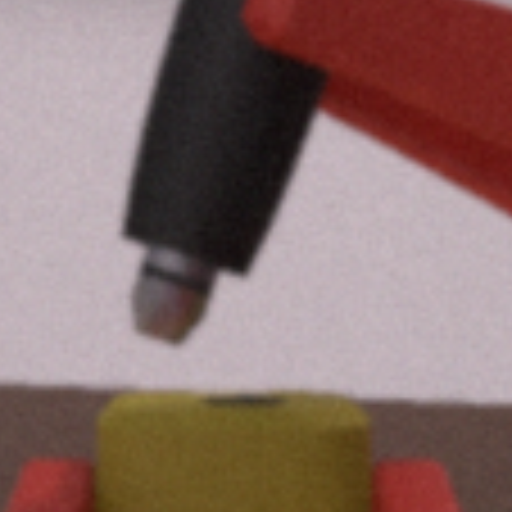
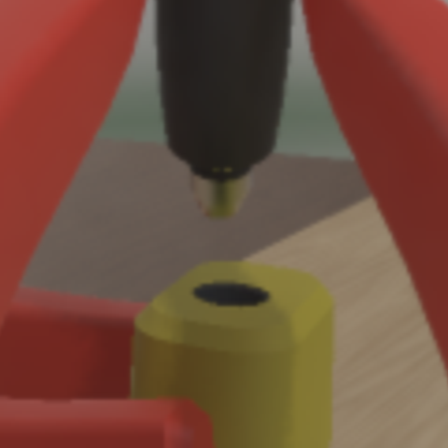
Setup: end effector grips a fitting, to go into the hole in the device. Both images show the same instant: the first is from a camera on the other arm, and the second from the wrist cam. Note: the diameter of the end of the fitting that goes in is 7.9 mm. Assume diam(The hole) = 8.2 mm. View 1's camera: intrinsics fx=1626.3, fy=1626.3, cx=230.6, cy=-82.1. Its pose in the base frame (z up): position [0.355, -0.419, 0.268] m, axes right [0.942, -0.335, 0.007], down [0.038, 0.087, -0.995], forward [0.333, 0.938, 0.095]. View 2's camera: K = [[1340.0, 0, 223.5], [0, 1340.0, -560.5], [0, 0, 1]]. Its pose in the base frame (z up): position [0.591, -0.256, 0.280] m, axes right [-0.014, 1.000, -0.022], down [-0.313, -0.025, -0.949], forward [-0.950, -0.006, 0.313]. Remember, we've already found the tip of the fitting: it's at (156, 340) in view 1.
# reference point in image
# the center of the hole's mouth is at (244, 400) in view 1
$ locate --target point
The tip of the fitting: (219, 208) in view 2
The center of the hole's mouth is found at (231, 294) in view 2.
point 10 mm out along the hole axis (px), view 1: (244, 300)
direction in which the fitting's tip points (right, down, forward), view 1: [-0.31, 0.92, -0.24]
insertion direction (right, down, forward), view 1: [0.00, 0.99, -0.17]
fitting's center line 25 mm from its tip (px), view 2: (223, 7)
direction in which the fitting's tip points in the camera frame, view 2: [-0.02, 1.00, 0.02]
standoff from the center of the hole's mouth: 6 mm
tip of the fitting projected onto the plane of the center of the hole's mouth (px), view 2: (216, 267)
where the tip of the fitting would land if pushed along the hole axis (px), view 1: (156, 407)

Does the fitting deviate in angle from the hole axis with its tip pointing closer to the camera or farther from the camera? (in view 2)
farther

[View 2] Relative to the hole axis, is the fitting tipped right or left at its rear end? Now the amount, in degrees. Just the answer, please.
left, 1 degree

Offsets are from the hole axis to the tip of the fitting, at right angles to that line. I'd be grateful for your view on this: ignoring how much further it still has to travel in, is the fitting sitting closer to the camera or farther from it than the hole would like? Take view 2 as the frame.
farther

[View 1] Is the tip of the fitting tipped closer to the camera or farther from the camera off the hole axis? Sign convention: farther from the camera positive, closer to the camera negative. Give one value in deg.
-5

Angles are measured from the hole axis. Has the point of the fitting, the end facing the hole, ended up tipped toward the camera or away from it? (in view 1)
Toward the camera
